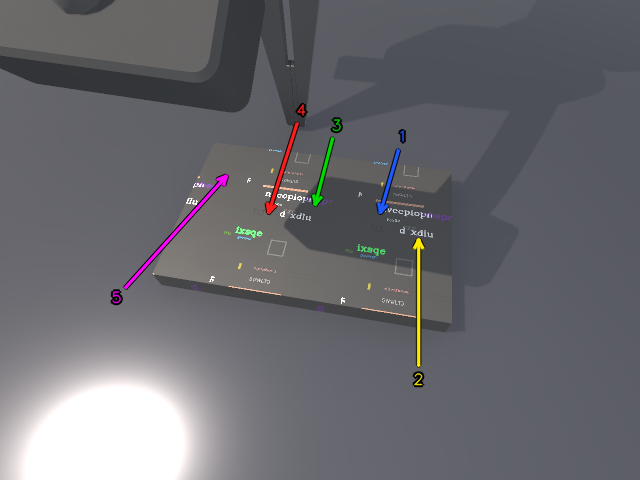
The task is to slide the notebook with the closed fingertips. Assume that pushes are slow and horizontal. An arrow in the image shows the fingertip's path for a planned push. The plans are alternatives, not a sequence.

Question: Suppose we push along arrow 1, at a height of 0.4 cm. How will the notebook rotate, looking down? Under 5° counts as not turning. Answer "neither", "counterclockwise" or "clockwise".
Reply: clockwise

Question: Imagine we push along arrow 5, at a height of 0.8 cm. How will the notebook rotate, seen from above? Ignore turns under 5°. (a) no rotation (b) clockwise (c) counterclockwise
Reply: b
